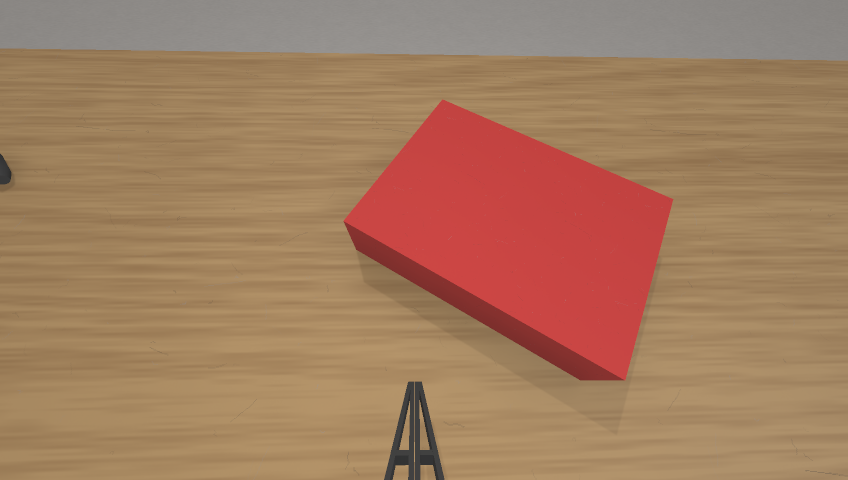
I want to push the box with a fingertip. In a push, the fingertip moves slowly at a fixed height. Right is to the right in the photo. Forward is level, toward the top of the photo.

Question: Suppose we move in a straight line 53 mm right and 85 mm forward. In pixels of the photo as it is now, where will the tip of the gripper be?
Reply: (519, 201)

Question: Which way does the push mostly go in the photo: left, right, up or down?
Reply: up

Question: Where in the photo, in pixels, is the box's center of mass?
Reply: (504, 226)

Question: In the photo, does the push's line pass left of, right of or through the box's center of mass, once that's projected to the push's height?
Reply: Through it

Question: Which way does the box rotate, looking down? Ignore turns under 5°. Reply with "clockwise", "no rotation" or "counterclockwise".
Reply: no rotation

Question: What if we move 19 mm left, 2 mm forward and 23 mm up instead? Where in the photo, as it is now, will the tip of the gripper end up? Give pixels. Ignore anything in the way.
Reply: (356, 378)

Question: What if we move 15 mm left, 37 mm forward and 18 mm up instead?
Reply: (376, 280)

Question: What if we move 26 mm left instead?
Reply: (346, 385)
